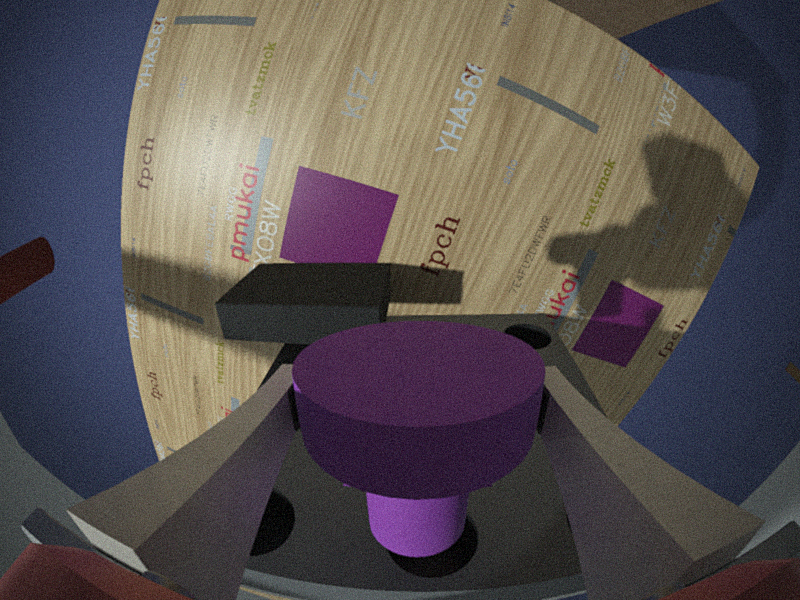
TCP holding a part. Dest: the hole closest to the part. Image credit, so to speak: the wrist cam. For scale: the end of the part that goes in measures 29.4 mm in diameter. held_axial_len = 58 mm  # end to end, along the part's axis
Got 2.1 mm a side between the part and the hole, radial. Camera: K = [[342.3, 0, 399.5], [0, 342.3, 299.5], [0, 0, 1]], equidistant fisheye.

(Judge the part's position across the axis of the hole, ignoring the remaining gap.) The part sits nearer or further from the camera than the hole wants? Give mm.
Nearer, 3 mm.
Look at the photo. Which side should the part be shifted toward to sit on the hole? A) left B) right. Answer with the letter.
B
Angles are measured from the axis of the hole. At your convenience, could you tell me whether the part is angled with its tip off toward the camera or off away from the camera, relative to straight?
Toward
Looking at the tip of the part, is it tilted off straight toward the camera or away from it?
Toward
